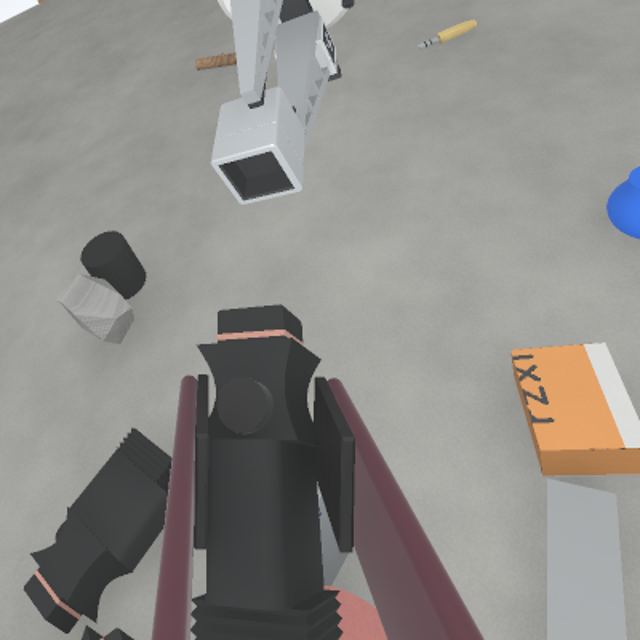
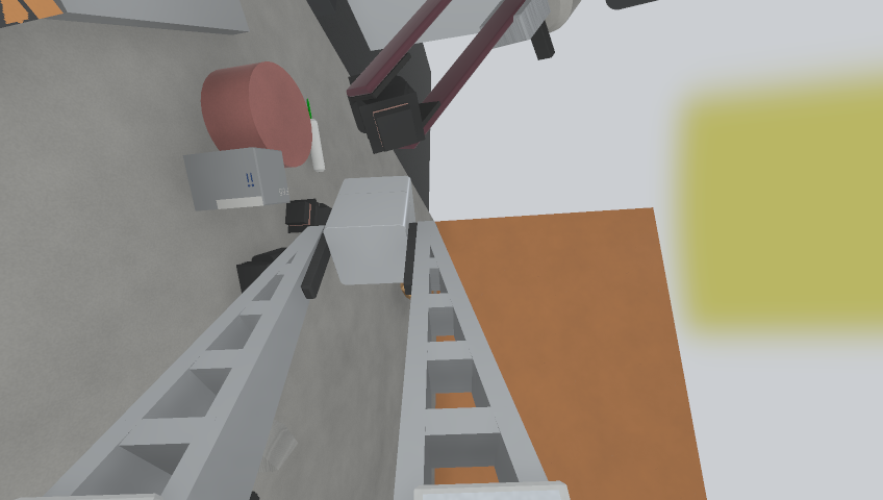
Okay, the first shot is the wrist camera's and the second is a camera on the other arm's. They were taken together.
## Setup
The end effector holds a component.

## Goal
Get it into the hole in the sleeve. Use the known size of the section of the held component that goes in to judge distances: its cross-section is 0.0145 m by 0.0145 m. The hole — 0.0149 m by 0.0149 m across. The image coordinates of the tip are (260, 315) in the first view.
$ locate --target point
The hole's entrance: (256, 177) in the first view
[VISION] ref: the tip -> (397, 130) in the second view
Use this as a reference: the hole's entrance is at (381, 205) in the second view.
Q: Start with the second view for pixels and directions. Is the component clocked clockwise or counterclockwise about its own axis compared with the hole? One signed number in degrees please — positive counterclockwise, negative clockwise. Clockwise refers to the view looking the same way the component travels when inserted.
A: -6
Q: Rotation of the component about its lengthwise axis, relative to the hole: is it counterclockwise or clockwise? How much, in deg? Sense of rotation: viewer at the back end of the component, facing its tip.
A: 6 degrees clockwise
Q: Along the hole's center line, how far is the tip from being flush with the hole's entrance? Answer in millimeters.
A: 44.3 mm
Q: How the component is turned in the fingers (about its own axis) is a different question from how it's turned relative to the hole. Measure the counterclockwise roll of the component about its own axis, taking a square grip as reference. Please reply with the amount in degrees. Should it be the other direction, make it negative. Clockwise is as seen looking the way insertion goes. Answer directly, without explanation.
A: 23
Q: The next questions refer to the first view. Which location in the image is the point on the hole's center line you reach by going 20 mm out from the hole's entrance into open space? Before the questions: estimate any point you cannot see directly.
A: (250, 235)
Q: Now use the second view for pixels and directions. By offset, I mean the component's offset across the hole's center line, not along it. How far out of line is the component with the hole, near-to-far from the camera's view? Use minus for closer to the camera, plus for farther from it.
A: -6.0 mm
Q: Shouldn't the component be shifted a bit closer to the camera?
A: No
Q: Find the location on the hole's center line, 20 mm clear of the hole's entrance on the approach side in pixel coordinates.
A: (388, 173)
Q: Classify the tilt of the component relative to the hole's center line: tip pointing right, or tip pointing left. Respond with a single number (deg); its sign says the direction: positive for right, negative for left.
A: 15
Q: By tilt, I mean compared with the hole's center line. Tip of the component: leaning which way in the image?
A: Right
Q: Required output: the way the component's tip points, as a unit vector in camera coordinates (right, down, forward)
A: [0.29, 0.61, -0.74]
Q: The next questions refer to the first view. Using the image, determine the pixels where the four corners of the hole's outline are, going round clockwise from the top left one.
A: (220, 166), (270, 152), (292, 187), (244, 199)
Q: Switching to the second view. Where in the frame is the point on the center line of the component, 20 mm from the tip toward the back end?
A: (388, 115)
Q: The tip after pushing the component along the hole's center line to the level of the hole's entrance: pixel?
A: (385, 189)
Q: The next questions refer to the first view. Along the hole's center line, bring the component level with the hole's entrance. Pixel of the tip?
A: (272, 167)
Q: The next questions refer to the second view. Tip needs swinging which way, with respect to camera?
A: Away from the camera.
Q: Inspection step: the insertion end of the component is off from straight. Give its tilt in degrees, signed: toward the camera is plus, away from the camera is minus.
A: 6°
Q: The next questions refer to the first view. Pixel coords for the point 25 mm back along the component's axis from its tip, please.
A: (264, 441)
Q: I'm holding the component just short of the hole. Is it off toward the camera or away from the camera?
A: It's off toward the camera.
